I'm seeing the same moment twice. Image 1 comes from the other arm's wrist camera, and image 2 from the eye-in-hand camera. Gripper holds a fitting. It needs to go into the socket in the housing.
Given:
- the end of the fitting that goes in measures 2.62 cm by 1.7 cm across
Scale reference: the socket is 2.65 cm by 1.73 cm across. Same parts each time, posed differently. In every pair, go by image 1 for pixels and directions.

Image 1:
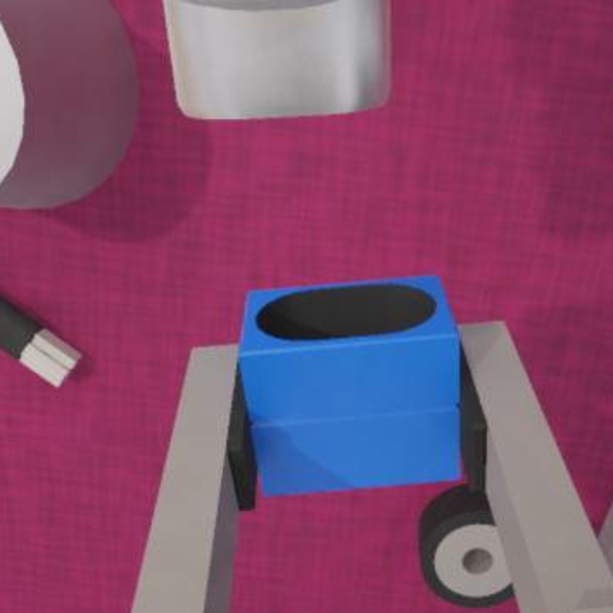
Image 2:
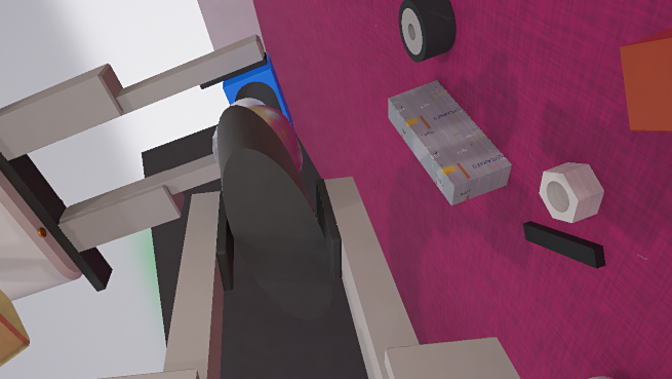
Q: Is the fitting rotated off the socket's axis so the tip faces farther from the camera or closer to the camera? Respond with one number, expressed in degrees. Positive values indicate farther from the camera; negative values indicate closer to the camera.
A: -4

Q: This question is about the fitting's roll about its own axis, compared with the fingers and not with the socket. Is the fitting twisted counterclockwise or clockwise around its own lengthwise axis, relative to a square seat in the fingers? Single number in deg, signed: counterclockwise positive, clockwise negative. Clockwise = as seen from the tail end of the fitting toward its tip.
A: 15

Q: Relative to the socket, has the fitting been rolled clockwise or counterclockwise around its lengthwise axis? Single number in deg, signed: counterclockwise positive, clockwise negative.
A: 0
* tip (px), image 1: [285, 106]

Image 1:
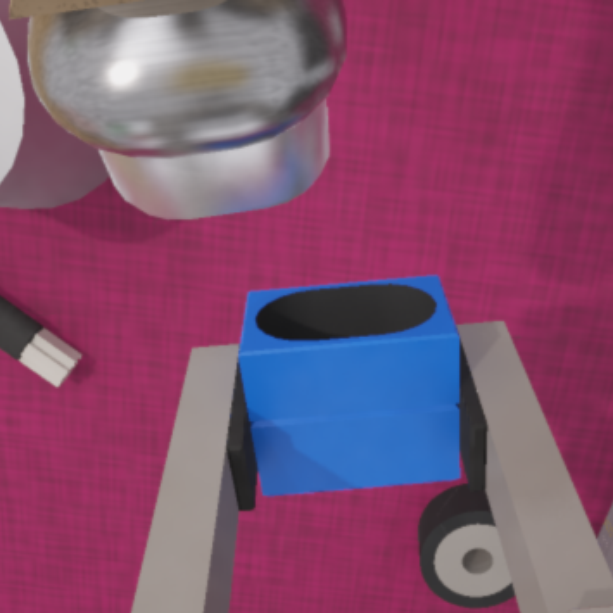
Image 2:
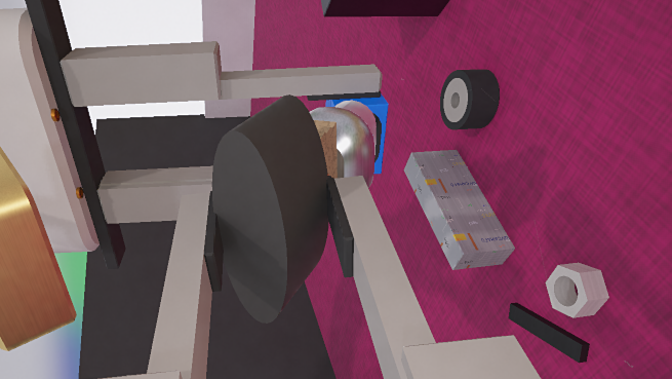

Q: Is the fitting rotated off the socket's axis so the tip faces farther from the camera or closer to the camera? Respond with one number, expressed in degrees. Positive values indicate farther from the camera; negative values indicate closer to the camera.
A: 32

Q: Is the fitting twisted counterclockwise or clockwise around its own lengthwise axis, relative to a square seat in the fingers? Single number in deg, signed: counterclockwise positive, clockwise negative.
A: 0

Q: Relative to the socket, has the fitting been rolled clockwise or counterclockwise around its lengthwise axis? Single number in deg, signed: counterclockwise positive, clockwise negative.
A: 4
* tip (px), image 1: [222, 160]

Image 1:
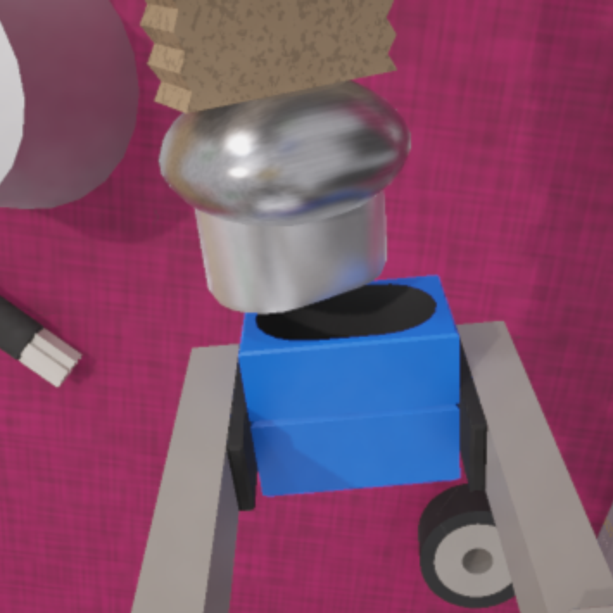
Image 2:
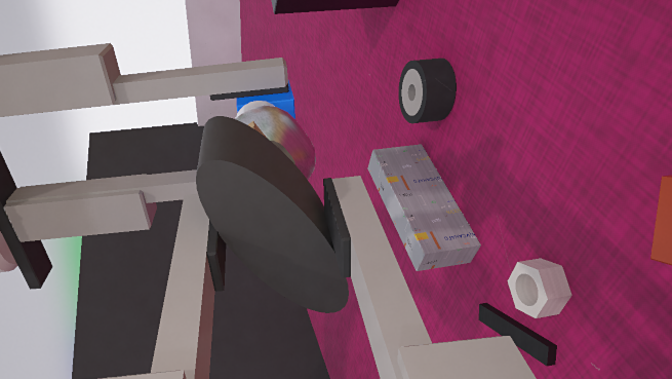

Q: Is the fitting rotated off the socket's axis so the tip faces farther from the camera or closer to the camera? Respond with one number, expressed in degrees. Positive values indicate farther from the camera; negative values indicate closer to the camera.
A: 0

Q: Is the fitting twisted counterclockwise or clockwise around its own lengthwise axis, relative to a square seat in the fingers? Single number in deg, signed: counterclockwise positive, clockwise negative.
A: 32

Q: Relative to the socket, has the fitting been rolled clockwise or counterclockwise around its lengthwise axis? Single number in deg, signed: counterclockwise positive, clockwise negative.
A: 32
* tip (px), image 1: [300, 278]

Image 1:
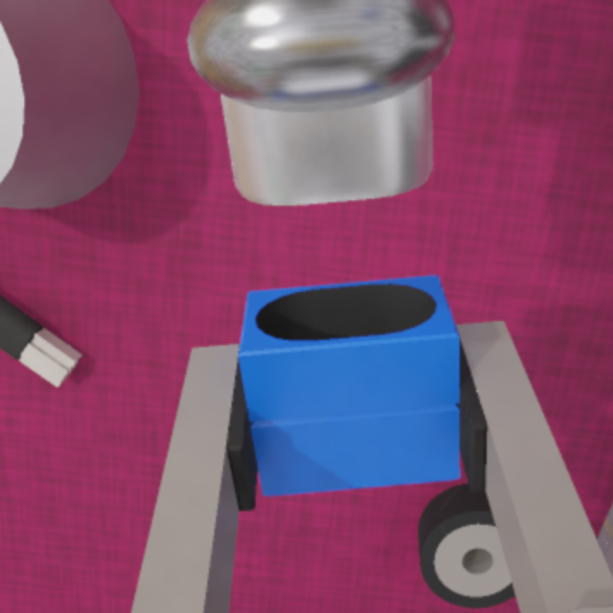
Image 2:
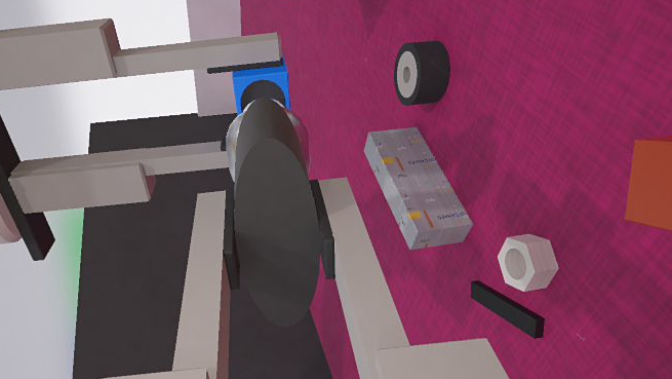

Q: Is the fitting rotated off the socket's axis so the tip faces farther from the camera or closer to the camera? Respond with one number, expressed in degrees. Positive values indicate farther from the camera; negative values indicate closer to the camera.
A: 0

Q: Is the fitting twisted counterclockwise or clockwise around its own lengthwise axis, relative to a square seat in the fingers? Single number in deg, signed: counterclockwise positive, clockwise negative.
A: 0

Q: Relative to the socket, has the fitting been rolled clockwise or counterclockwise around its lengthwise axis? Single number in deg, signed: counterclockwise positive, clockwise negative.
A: 0
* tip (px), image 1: [334, 182]
